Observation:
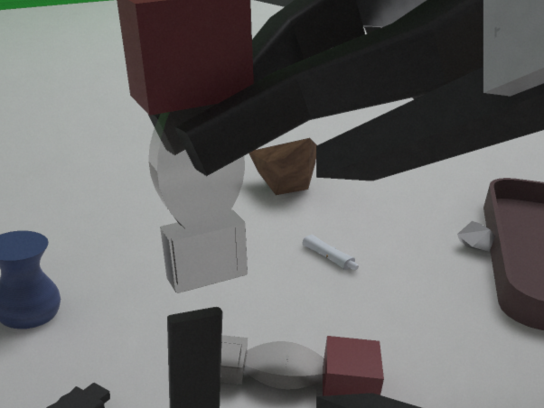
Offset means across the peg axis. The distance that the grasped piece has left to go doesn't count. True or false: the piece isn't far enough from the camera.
False

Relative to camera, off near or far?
Far

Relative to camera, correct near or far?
Near

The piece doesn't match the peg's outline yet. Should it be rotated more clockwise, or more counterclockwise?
It should be rotated more clockwise.

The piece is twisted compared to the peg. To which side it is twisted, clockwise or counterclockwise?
Counterclockwise

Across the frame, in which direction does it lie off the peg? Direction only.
right

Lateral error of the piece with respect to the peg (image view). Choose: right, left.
Right

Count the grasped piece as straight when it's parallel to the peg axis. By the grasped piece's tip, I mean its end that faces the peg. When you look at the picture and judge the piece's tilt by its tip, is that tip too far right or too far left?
The tip is too far right.

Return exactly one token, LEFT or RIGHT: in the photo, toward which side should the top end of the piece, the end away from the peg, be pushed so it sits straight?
RIGHT

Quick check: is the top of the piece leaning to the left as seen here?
Yes.
